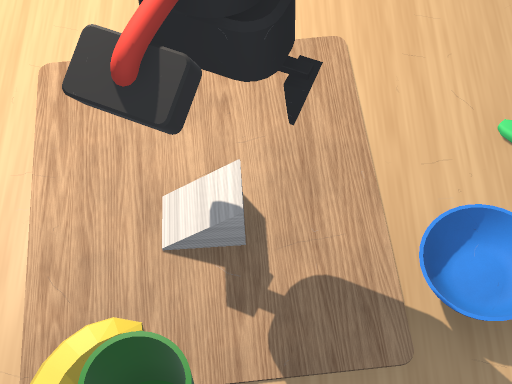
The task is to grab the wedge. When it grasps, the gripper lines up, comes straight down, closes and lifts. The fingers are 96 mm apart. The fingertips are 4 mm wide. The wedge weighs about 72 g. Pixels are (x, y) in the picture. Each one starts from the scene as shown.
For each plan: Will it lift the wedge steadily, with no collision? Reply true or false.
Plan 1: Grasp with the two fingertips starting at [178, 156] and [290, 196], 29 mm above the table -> false
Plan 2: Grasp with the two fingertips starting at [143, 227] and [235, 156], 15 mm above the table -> false
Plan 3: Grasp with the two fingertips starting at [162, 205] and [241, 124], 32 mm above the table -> false
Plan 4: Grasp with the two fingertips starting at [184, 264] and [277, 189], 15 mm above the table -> false
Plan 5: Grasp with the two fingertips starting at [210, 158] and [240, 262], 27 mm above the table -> true
